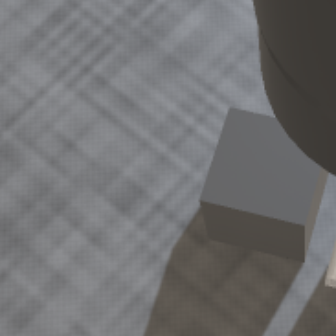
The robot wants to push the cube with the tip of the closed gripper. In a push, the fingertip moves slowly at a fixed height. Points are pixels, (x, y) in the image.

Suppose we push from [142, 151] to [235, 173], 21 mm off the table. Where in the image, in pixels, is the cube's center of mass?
[267, 186]

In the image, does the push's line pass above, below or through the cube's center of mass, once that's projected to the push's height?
Through it

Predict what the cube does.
It slides along with almost no turn.
